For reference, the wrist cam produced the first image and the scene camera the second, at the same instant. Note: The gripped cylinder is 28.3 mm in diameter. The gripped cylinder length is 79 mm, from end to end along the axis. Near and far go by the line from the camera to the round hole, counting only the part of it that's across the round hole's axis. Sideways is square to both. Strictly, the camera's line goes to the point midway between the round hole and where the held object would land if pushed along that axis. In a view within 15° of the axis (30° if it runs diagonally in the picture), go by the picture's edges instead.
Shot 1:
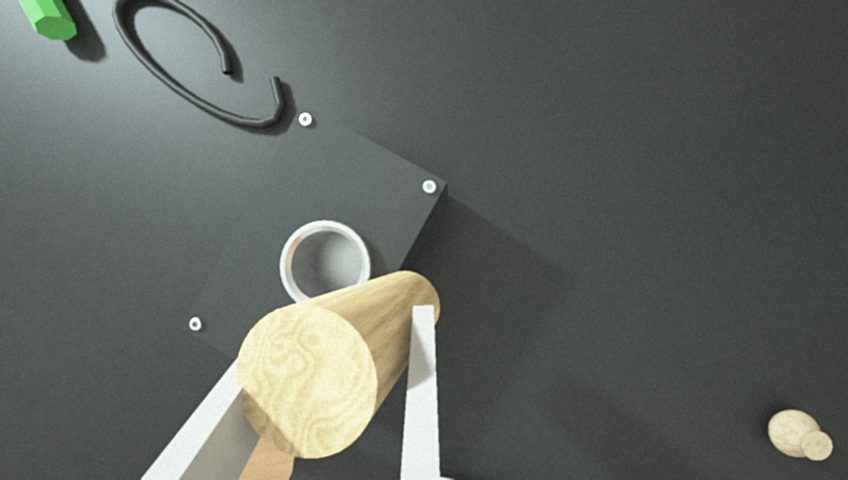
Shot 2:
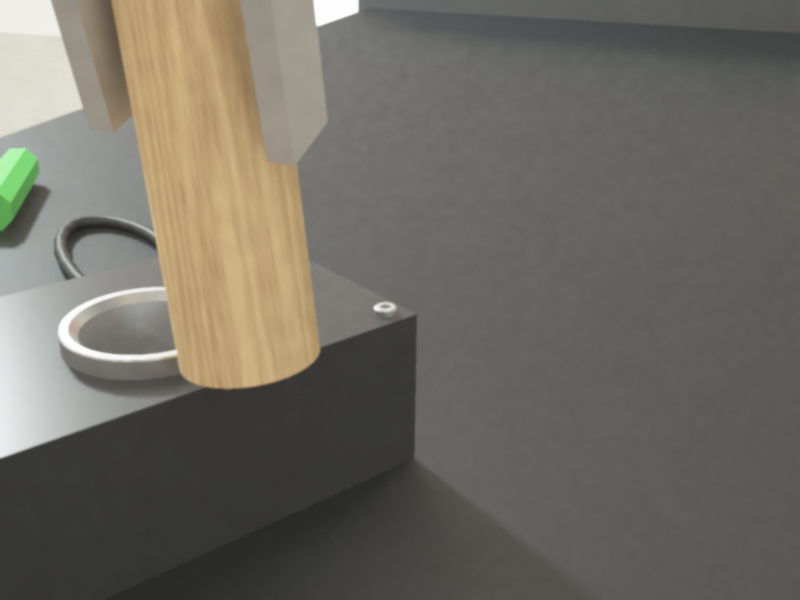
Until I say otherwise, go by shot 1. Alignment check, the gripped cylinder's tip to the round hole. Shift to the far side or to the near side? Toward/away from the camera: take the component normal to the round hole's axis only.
Far side
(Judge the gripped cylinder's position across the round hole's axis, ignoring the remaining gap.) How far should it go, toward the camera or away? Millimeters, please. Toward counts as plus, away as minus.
-24.8 mm
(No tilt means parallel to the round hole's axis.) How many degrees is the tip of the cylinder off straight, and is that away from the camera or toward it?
5°, toward the camera
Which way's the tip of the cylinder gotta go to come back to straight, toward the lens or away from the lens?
Away
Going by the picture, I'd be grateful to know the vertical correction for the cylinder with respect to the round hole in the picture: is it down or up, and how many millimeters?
Up, 29.8 mm
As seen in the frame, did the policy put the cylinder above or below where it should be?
Below
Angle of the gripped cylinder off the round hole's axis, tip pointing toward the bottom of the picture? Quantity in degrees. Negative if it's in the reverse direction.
3
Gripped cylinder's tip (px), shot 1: [405, 306]
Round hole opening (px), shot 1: [324, 266]
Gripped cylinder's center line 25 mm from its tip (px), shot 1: [387, 319]
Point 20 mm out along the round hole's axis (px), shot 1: [304, 270]
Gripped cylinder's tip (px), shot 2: [250, 356]
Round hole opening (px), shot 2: [147, 320]
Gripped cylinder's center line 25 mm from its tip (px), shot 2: [232, 239]
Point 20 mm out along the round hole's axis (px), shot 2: [139, 238]
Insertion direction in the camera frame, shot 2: [-0.01, 0.92, 0.40]
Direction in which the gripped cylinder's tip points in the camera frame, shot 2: [0.09, 0.93, 0.36]
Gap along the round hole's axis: 5.0 mm
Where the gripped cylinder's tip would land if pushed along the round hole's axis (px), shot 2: [251, 378]
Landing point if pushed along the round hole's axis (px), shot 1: [406, 303]
